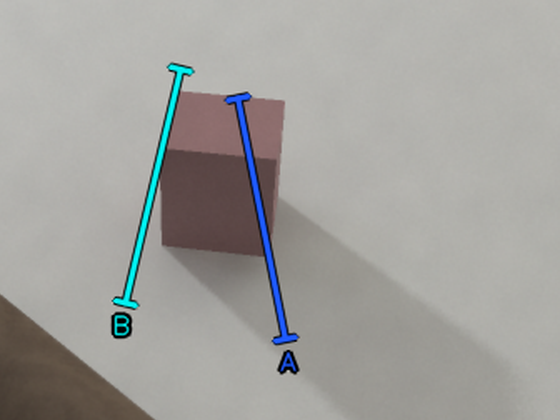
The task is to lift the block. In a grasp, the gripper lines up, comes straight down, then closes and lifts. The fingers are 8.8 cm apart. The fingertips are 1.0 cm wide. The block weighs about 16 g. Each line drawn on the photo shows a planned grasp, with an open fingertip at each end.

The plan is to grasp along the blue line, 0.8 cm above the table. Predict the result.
It's held firmly, and lifts cleanly.
